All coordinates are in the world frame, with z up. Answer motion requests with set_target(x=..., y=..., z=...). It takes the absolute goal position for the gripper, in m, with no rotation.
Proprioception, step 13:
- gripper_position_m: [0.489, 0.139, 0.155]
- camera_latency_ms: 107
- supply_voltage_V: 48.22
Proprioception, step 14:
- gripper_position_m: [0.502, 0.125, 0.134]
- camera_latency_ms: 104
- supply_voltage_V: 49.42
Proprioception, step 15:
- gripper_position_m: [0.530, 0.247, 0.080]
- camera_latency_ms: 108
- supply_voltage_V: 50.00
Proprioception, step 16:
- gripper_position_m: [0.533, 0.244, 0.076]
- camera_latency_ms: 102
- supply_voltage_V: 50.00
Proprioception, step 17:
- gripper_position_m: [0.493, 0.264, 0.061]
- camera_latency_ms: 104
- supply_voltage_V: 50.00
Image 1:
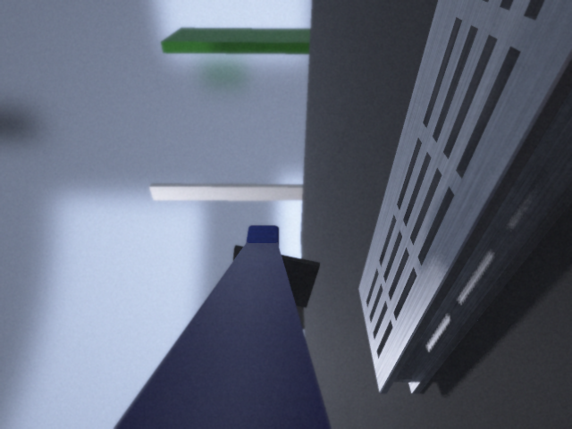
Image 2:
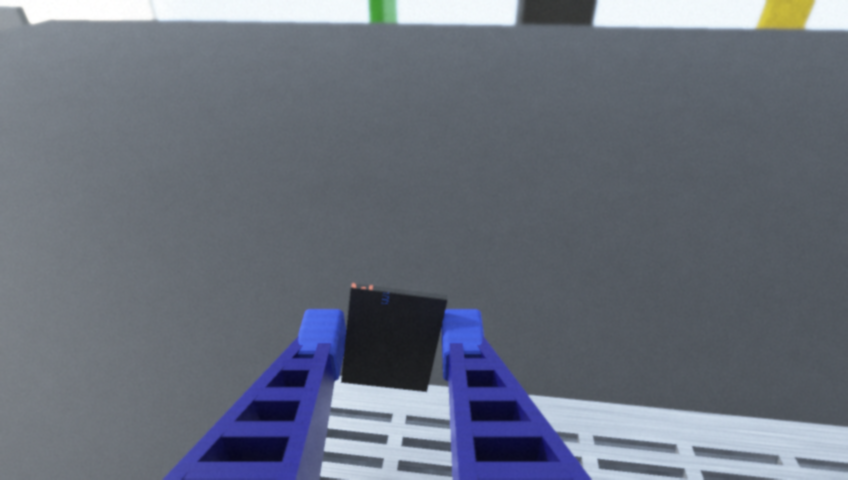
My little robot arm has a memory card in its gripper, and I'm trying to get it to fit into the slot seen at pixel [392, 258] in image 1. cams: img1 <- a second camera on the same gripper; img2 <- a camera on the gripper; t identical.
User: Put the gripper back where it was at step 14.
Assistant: set_target(x=0.502, y=0.125, z=0.134)
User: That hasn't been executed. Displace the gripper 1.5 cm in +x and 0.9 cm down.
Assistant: set_target(x=0.508, y=0.264, z=0.052)
